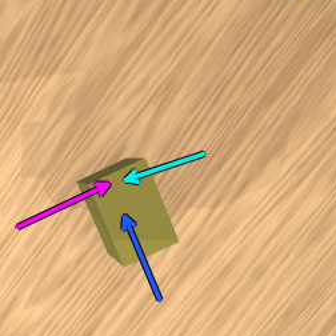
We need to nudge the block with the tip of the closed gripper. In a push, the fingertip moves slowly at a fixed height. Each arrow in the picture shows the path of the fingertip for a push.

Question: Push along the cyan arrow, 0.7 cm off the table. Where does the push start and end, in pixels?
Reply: From (203, 154) to (126, 179)

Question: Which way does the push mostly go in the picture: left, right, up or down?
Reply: left

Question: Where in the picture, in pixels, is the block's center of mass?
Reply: (124, 210)

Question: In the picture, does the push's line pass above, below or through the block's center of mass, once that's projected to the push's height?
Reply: Above it

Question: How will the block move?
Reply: It slides, and turns counterclockwise by about 55° (seen from above).
